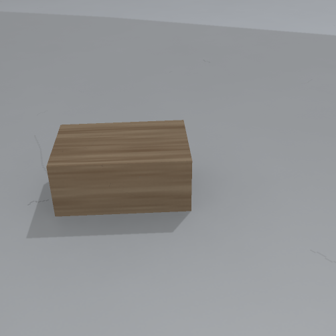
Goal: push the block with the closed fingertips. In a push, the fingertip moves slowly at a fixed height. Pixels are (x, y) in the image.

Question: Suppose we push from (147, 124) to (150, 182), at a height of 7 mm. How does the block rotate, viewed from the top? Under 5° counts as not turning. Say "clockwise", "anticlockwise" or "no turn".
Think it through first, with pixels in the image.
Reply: In the image, it goes mostly down.
The center of mass is at (122, 165). Projected to the push's height, it's at (123, 175).
The push's line passes right of the center of mass.
Pushing down, right of the center of mass, turns it clockwise.
Answer: clockwise
